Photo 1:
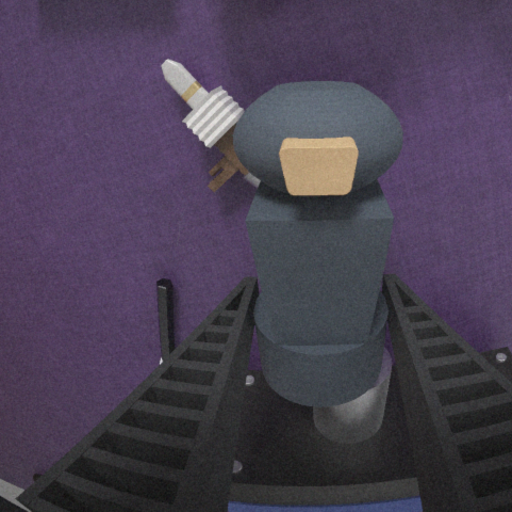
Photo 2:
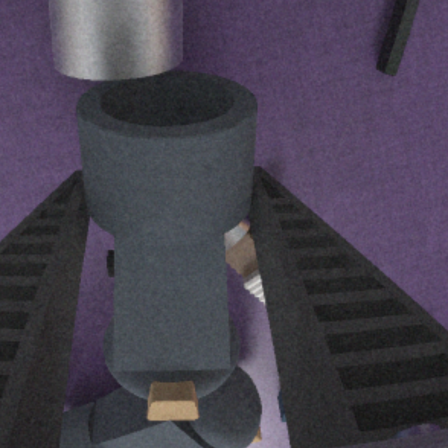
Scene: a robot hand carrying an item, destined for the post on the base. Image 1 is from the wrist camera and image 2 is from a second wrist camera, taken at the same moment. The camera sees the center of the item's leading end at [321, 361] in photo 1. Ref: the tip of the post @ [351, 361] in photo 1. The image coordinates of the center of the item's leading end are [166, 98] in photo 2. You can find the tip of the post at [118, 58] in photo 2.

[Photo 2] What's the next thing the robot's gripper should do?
Shift the item 8 mm left and 5 mm farther from the camera. Then slide it straight on.

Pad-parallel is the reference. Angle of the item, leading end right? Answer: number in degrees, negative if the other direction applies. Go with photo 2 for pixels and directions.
0
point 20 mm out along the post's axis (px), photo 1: [354, 309]
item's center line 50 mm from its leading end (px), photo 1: [318, 179]
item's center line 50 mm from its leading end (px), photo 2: [170, 317]
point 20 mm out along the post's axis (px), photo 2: [124, 162]
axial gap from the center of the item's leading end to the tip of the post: 6 mm
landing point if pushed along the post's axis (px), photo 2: [166, 65]
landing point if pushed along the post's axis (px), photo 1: [321, 374]

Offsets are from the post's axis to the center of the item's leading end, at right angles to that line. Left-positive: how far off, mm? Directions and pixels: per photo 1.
8 mm

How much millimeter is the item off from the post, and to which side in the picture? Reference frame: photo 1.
8 mm to the left

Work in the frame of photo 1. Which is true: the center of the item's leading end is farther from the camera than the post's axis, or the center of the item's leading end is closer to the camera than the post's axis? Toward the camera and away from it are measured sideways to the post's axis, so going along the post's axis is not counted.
closer

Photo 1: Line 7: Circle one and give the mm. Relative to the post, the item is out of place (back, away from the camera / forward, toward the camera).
Forward, toward the camera, 5 mm
